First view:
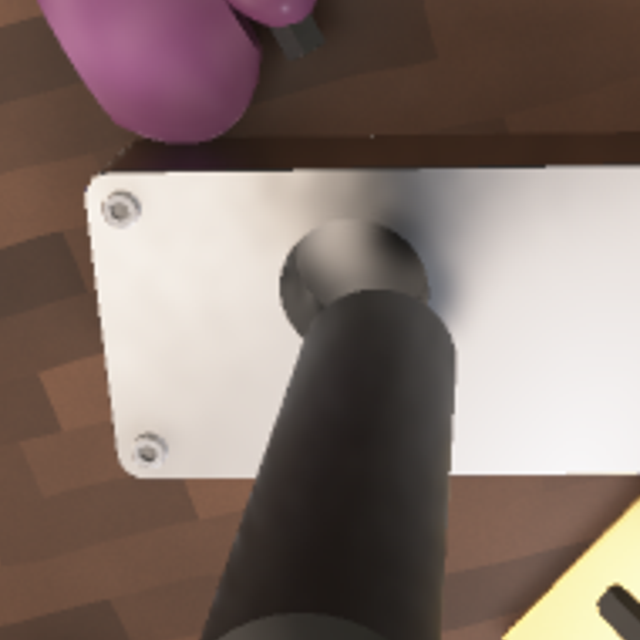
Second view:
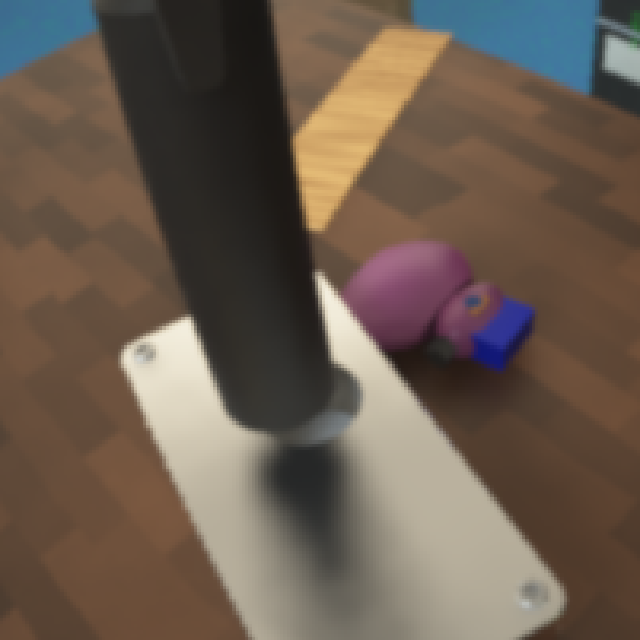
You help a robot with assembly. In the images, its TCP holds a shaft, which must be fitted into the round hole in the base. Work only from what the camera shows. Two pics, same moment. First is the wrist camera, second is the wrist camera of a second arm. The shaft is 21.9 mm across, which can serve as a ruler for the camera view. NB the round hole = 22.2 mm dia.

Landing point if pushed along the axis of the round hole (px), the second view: (290, 428)
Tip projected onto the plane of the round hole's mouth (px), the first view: (385, 328)
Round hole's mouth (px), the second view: (308, 400)
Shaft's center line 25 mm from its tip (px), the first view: (364, 434)

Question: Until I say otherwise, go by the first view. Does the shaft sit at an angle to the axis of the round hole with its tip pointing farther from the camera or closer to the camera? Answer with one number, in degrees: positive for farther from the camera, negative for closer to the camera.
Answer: 0
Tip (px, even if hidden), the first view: (380, 356)
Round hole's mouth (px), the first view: (354, 290)
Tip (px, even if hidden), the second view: (280, 392)

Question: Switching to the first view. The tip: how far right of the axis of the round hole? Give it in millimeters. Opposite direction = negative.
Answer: 5.8

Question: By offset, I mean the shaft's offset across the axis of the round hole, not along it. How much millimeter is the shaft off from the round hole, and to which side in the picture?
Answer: 5.8 mm to the right

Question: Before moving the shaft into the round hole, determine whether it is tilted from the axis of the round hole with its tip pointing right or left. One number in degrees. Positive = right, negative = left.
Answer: 0
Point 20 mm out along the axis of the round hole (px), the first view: (340, 342)
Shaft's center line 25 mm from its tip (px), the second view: (252, 294)
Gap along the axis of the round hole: 10.9 mm
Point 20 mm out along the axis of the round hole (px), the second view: (291, 331)

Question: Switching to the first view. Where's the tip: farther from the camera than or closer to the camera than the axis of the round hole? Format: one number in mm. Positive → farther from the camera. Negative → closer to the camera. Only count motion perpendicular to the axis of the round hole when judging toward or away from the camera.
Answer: 4.7

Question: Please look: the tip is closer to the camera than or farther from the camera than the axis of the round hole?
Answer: Farther
